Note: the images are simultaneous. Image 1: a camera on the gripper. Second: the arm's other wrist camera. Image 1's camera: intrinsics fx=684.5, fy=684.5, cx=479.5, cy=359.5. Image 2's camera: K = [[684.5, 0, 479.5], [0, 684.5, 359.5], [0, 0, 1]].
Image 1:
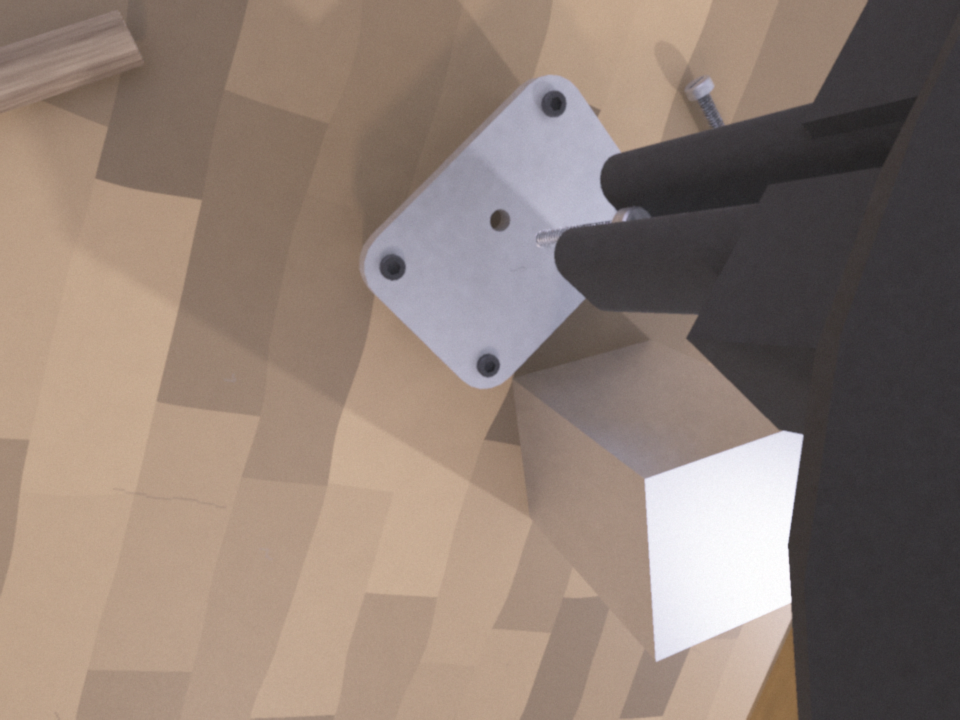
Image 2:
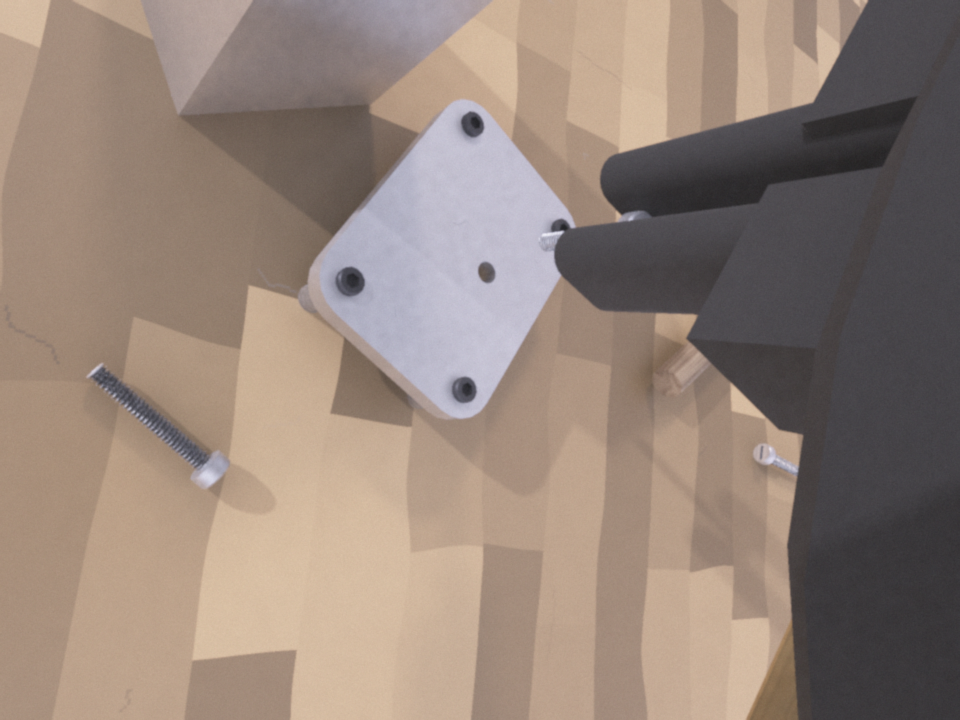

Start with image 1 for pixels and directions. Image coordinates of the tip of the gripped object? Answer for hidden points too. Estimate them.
[541, 239]
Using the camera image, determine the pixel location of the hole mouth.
[500, 220]
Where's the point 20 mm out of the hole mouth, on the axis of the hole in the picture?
[548, 232]
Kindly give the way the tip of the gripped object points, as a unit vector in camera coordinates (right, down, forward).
[-0.50, -0.09, 0.86]
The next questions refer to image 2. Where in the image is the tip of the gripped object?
[545, 242]
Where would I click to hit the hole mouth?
[486, 272]
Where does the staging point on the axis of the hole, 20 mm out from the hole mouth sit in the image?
[563, 245]
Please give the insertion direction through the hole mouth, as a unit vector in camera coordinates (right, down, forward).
[-0.60, 0.11, 0.79]
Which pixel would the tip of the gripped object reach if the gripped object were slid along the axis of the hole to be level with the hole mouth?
[483, 265]
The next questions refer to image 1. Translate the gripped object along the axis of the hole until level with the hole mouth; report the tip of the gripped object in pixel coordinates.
[502, 228]
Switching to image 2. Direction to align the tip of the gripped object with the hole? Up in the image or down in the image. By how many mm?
1.5 mm down
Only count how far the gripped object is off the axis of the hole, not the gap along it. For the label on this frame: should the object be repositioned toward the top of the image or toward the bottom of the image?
Bottom
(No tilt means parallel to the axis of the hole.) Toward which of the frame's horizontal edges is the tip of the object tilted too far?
Toward the top edge
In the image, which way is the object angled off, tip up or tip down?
Tip up
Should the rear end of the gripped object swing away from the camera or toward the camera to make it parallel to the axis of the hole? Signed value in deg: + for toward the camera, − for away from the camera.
-11.1
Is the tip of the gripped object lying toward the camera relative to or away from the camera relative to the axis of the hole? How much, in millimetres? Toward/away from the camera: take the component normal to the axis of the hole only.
0.1 mm toward
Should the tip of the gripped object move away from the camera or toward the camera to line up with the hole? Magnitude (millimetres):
0.1 mm away
